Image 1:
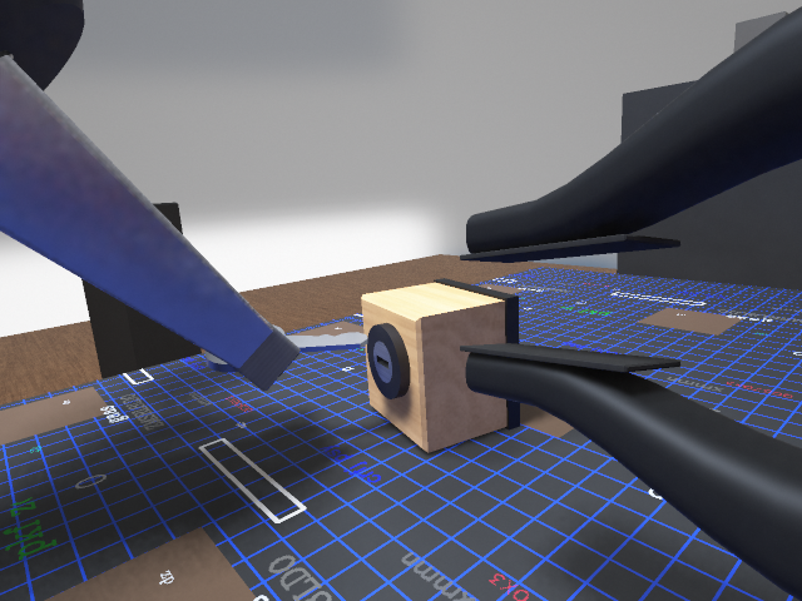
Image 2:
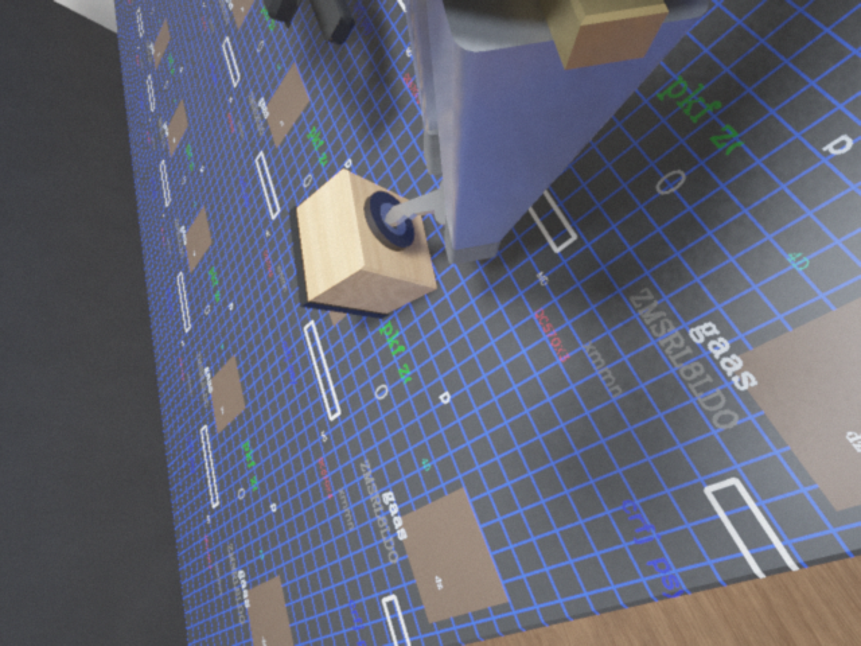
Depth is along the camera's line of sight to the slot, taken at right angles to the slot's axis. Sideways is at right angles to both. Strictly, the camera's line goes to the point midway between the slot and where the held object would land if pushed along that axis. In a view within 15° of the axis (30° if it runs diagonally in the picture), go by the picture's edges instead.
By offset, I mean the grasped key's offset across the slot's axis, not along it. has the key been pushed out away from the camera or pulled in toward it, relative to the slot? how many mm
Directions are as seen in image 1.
pushed out away from the camera, 1.6 mm

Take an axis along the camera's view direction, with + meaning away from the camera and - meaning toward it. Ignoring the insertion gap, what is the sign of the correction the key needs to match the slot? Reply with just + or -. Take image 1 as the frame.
-

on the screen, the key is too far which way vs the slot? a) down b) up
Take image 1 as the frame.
b

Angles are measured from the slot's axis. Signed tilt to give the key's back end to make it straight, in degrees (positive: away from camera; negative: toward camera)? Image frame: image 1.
-13°

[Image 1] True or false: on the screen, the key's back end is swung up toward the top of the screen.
True
